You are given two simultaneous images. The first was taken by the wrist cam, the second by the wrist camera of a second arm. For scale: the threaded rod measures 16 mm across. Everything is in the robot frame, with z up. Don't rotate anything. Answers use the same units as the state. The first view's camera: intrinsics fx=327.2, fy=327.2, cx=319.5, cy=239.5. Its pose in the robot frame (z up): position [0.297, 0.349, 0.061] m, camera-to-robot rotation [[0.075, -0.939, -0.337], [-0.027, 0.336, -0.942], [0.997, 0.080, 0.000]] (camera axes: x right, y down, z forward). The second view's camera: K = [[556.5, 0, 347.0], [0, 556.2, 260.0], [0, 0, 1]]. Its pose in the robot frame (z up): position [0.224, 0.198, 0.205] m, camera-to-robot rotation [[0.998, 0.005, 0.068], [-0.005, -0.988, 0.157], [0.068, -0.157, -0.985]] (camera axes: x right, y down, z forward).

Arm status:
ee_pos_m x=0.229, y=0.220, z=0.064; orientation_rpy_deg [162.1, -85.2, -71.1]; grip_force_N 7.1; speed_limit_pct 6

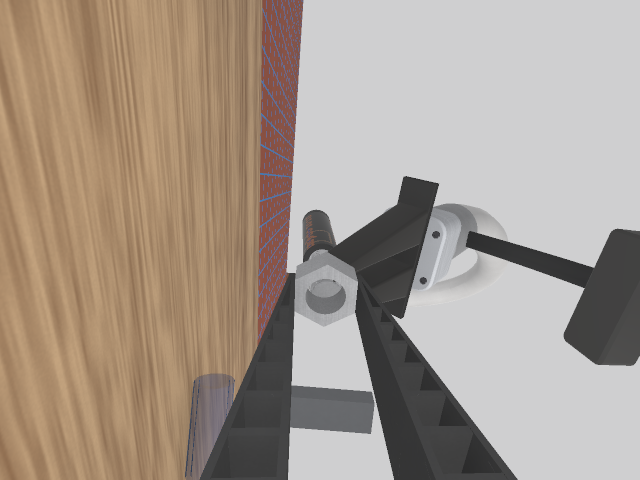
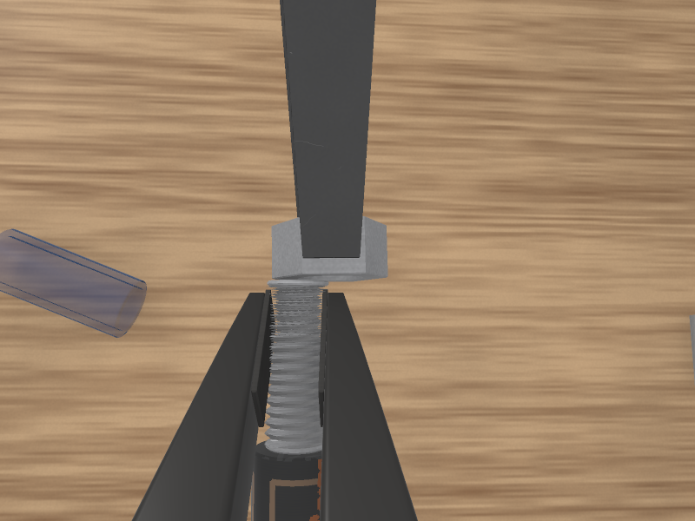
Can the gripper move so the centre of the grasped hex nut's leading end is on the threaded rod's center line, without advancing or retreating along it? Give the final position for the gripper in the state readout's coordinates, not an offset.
x=0.221, y=0.220, z=0.066
